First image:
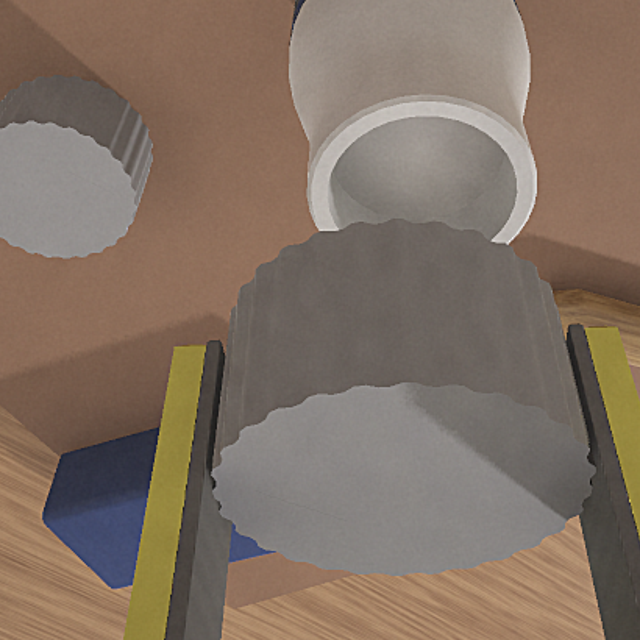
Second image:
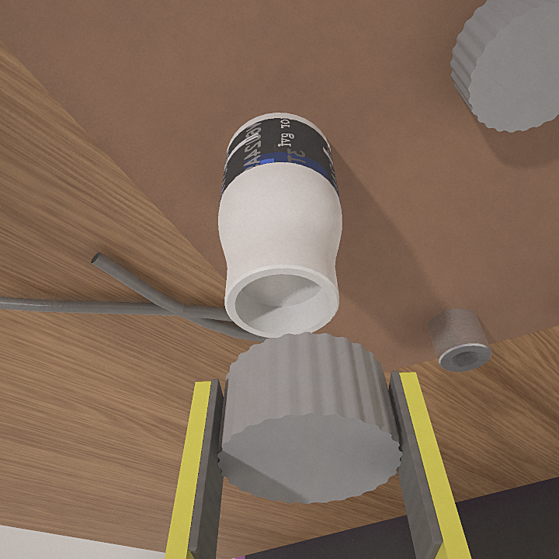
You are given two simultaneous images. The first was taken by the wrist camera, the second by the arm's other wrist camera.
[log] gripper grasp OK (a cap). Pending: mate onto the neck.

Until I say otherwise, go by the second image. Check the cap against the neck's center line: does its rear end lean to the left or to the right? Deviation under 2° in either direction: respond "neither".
neither
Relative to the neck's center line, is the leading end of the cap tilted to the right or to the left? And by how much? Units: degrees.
0°
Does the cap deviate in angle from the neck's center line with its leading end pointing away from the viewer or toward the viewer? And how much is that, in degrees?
away, 7°
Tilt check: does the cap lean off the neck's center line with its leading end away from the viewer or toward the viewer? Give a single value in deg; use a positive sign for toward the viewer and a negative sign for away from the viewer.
-7
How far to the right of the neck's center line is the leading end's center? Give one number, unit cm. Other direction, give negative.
+0.5
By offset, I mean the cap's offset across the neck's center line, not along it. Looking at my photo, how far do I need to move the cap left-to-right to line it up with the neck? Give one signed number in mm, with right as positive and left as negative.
-5 mm
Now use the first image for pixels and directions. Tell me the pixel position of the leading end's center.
[393, 332]
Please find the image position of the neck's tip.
[421, 195]
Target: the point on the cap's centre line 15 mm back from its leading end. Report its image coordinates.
[400, 458]
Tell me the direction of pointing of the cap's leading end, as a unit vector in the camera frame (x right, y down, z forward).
[0.00, -0.65, 0.76]
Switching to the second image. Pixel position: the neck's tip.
[282, 306]
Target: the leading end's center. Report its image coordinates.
[304, 385]
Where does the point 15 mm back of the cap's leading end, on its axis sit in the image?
[308, 447]
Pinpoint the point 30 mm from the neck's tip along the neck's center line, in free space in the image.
[284, 412]
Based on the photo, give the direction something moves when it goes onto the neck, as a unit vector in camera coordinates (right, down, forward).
[-0.01, -0.73, 0.68]
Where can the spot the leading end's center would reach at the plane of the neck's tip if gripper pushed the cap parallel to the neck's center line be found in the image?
[299, 304]
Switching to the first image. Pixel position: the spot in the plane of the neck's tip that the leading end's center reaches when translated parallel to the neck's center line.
[386, 199]
